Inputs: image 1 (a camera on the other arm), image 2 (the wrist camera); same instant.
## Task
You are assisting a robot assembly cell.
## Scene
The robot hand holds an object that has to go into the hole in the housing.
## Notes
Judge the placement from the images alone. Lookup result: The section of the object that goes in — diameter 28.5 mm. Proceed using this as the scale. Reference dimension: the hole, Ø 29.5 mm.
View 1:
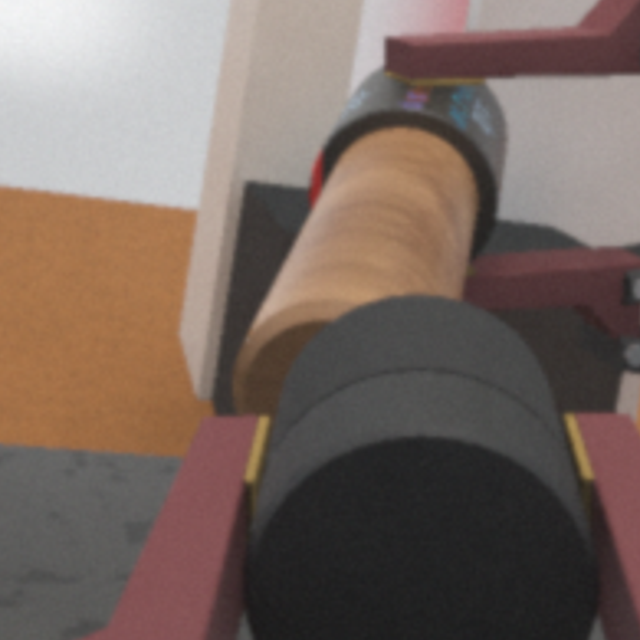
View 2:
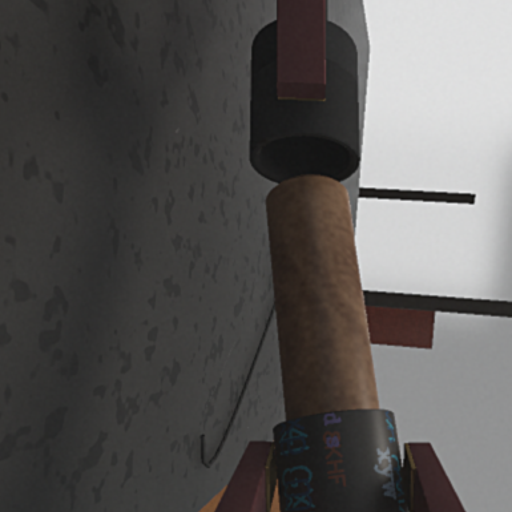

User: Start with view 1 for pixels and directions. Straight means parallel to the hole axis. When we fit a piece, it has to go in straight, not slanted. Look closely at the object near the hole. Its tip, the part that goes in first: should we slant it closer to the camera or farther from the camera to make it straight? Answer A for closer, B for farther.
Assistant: A
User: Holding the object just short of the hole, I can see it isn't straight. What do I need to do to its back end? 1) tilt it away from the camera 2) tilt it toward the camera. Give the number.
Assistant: 1
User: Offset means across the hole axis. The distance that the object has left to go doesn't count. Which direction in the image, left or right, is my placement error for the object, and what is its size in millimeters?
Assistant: Left, 11 mm
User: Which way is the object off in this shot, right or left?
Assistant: It's off to the left.
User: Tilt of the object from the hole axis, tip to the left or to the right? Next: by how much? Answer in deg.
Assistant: Left, 7°
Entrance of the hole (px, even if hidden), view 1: (415, 424)
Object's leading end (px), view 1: (333, 402)
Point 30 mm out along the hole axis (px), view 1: (413, 340)
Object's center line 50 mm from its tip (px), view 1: (383, 256)
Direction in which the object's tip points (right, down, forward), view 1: [-0.12, 0.31, -0.94]
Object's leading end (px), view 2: (306, 195)
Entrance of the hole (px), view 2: (305, 163)
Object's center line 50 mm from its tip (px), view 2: (323, 333)
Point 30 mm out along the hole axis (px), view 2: (305, 251)
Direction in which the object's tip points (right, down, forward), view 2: [-0.13, -0.95, 0.29]
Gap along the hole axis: 6 mm
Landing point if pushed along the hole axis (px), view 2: (306, 179)
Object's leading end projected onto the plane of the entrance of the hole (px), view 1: (330, 421)
